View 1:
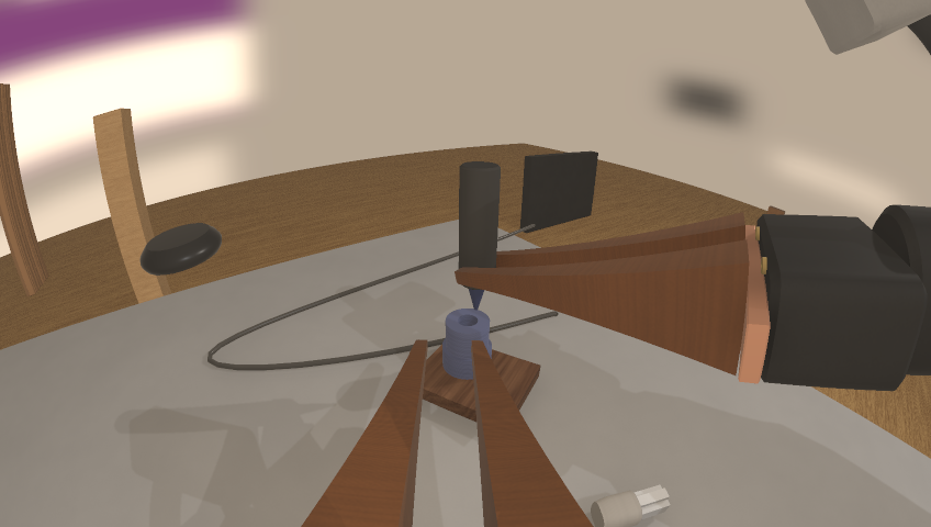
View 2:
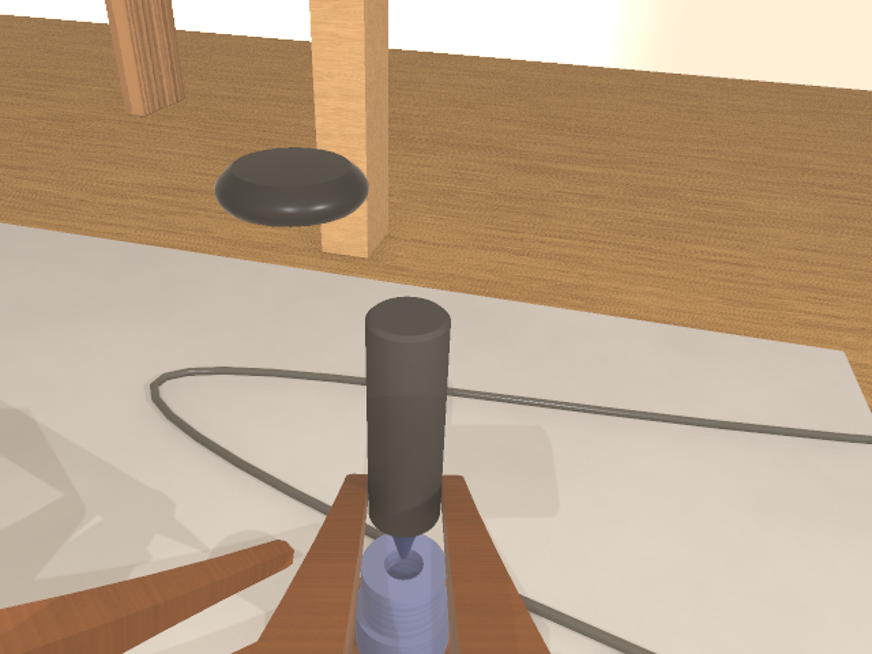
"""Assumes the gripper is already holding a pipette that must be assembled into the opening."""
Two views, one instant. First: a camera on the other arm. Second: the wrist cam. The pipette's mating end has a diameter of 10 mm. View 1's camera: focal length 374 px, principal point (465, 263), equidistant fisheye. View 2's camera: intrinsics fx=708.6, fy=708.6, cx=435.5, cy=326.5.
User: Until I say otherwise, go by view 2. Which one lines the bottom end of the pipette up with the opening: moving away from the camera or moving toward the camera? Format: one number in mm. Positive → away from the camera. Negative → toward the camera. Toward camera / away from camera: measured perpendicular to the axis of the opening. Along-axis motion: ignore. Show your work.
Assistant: View 2: tip at (403, 555), opening at (403, 563)
View 1: tip at (475, 309), opening at (467, 320)
Let g be the gap along the axis, d the offset away from view 2's camera, and s the offset to the right in view 2
s ≈ -0.1 mm
In view 2 it looks 1.9 mm out along the axis: 0.64 g + 0.77 d = 1.9
In view 1 it looks 4.1 mm across the axis (right is positive): -0.79 d + 0.61 s = 4.1
Solving: g = 9.3 mm, d = -5.3 mm
=> 5.3
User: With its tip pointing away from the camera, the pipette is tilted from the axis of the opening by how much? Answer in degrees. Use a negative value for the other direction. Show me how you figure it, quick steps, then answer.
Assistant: If it were straight, the pipette would be seen about 40° from end-on
It's seen about 40° from end-on
Its top leans 40 - 40 = 0°
=> 0
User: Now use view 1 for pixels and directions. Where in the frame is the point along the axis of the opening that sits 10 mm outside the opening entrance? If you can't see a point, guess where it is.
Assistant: (468, 304)
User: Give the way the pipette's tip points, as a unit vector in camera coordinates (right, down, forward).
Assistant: [-0.01, 0.90, 0.44]
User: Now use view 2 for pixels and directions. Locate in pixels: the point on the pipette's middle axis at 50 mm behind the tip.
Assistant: (406, 402)
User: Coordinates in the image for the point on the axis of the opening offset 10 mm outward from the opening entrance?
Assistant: (404, 538)
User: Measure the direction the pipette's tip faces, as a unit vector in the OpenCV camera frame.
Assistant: [-0.04, 0.85, 0.52]
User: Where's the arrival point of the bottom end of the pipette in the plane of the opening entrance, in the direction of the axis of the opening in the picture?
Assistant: (403, 579)
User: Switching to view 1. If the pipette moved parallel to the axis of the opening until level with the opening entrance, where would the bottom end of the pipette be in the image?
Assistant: (475, 324)
